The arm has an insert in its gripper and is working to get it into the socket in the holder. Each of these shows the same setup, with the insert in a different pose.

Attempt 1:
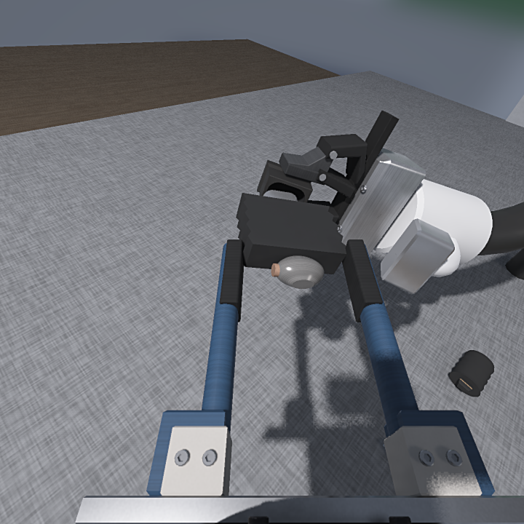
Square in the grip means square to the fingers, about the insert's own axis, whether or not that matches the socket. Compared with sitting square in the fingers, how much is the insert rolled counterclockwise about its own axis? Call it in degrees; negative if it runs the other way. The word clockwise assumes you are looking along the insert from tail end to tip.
-15
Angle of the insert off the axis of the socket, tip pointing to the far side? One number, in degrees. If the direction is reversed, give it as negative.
-11
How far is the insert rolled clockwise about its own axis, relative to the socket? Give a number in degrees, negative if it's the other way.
-5
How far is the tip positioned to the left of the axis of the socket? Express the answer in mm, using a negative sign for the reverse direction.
4.3
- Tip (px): (279, 198)

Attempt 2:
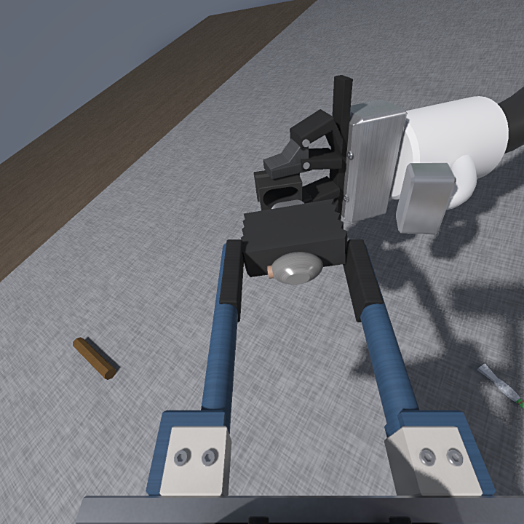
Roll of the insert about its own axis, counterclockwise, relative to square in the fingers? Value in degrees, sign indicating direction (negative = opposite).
10
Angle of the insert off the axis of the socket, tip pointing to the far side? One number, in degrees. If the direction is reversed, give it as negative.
6
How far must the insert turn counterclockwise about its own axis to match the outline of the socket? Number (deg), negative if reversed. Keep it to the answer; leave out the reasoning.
-4
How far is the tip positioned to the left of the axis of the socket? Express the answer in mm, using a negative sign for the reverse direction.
-2.3
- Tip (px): (288, 208)
